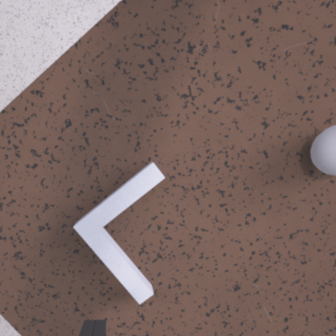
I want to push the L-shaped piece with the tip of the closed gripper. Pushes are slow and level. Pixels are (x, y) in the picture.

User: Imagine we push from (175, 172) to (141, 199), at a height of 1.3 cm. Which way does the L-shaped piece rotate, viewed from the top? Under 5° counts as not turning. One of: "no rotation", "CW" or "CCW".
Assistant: no rotation
